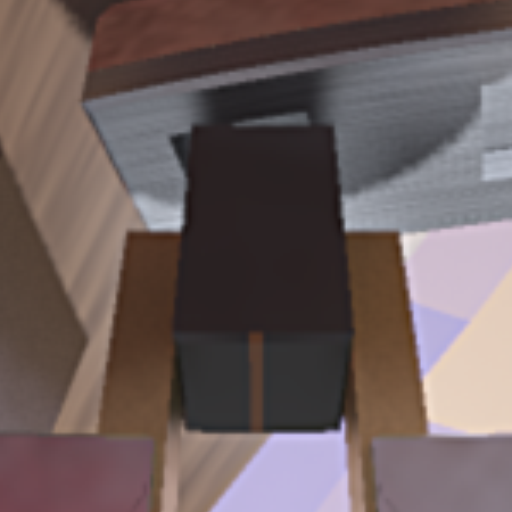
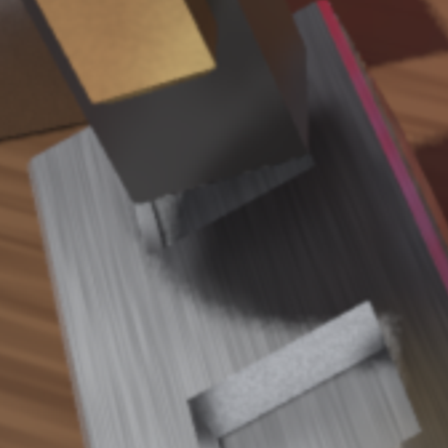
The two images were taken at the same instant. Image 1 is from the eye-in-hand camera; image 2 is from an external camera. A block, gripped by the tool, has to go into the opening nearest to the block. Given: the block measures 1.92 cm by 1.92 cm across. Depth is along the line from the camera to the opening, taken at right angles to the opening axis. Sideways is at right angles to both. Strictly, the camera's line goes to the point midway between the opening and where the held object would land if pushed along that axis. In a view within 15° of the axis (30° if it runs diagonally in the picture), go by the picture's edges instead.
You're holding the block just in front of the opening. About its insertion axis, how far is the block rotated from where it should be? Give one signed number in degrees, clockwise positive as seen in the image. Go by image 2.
+12°
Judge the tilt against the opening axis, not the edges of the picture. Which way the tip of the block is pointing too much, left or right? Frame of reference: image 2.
It points too much to the left.
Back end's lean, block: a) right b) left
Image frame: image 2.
a
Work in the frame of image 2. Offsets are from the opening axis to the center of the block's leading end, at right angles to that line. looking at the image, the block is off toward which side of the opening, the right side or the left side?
the right side
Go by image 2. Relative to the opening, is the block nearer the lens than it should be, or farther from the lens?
Nearer
